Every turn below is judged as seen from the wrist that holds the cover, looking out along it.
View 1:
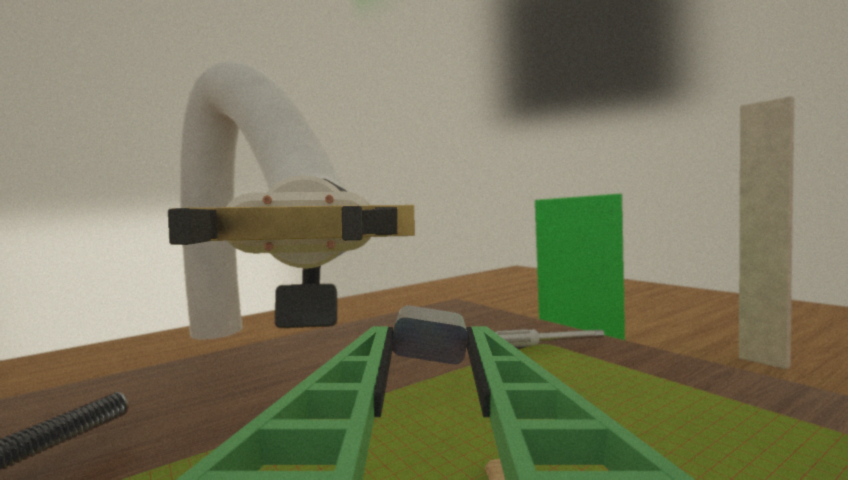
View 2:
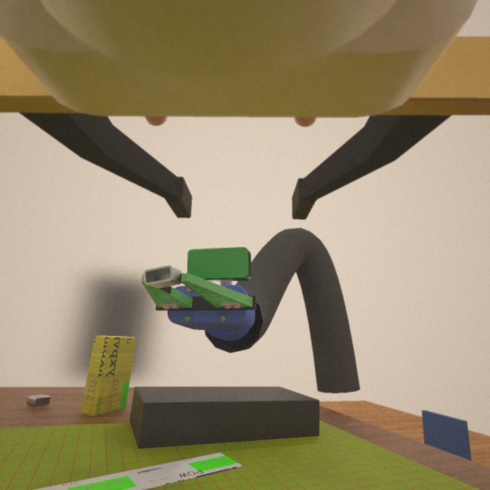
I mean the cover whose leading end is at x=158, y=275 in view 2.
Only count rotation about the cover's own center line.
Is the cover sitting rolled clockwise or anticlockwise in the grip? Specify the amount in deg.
clockwise, 9°
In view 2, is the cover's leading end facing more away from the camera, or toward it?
toward
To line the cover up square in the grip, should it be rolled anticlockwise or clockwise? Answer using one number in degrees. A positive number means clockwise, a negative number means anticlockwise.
-9
